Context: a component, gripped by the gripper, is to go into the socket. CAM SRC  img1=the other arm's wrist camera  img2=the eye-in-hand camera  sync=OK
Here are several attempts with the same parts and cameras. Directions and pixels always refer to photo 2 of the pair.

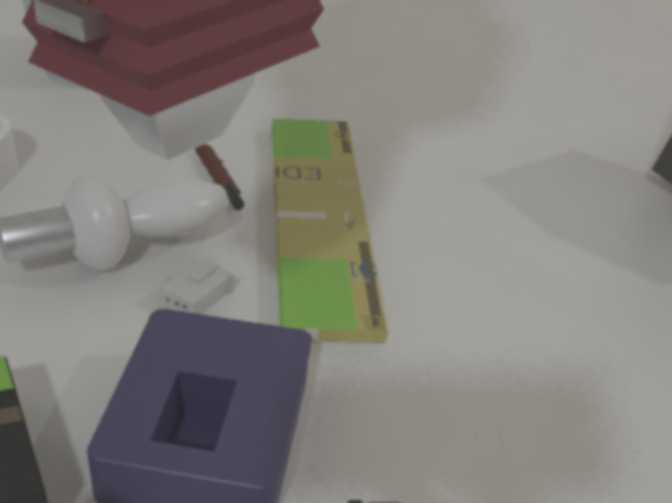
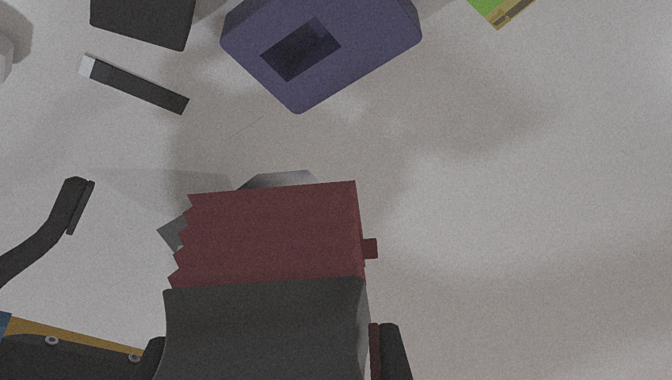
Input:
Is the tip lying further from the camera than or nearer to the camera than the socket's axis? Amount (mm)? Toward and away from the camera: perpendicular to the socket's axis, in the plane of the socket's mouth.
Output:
1.6 mm nearer
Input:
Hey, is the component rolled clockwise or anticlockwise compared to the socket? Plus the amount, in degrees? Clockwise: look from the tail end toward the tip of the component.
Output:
30° clockwise
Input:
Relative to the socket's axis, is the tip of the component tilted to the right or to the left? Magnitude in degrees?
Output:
0°
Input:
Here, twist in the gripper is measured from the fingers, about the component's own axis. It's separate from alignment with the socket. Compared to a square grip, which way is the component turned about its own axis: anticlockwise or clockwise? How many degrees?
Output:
0°
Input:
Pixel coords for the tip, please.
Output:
(284, 181)
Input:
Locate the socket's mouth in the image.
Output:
(300, 51)
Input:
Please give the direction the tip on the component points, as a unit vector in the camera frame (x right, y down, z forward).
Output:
[-0.01, -0.76, 0.65]

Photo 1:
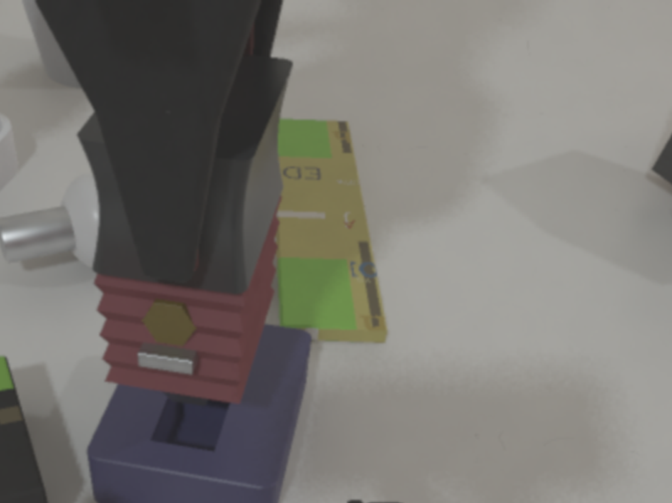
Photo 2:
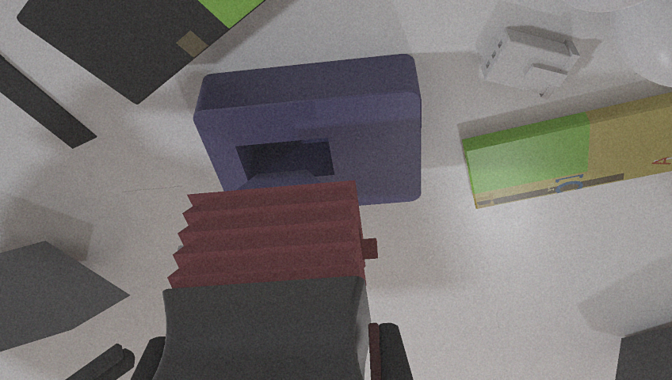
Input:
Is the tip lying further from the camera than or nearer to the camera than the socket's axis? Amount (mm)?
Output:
0.0 mm
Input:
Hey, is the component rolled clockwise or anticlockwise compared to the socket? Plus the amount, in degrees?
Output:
0°
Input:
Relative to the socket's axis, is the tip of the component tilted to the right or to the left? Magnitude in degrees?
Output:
0°
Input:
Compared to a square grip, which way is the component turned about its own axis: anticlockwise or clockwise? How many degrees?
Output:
0°
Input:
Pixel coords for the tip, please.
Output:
(284, 181)
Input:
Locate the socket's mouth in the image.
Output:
(286, 161)
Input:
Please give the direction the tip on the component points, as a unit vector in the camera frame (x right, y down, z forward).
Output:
[-0.01, -0.76, 0.65]

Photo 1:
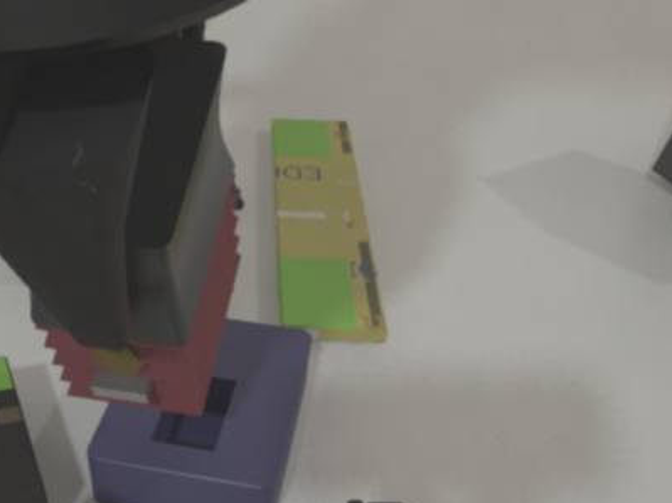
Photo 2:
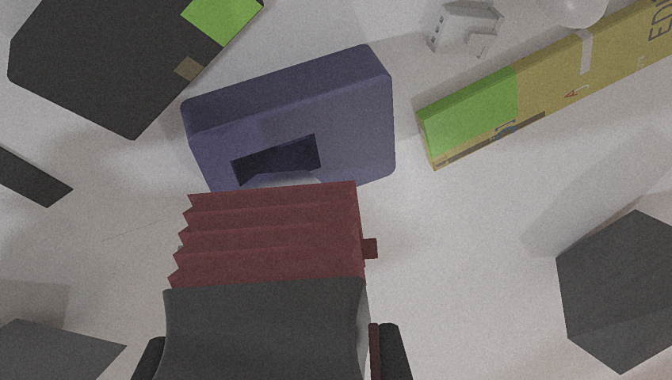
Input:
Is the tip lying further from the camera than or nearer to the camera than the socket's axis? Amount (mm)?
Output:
6.2 mm nearer
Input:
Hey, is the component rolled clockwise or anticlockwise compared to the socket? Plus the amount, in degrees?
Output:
0°
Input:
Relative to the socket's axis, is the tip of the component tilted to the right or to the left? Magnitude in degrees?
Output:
19° right
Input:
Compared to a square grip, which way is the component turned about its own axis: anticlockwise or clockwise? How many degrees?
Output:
0°
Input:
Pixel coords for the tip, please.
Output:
(284, 181)
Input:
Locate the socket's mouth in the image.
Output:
(277, 164)
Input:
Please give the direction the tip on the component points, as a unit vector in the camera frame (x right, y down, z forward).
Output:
[-0.01, -0.76, 0.65]
